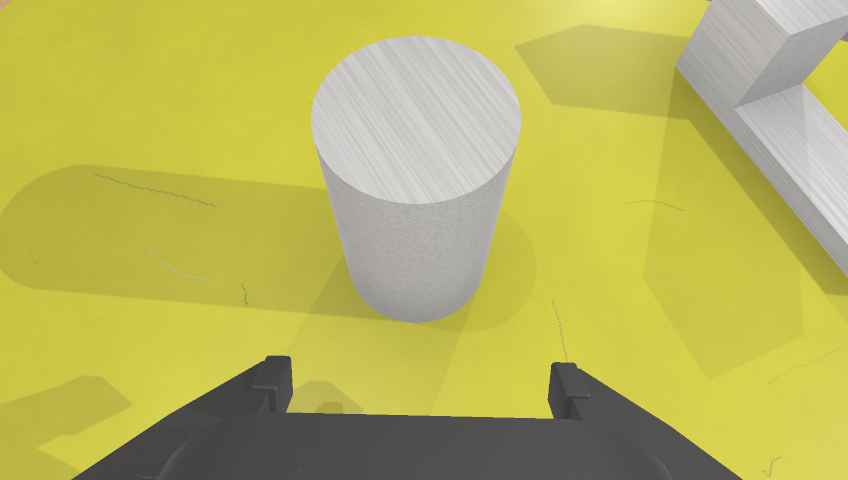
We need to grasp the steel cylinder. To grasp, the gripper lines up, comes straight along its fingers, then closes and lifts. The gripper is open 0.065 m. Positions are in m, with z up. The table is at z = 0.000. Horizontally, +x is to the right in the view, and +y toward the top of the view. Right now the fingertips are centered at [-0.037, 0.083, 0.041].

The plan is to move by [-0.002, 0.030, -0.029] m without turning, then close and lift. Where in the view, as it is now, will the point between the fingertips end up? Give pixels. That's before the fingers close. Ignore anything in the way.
[415, 304]

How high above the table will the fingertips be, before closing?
0.012 m

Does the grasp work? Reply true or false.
false

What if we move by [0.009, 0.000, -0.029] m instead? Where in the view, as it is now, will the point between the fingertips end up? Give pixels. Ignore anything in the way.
[451, 400]

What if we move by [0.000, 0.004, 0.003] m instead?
[420, 361]

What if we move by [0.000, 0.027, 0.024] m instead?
[421, 242]

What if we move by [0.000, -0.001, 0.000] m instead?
[420, 380]
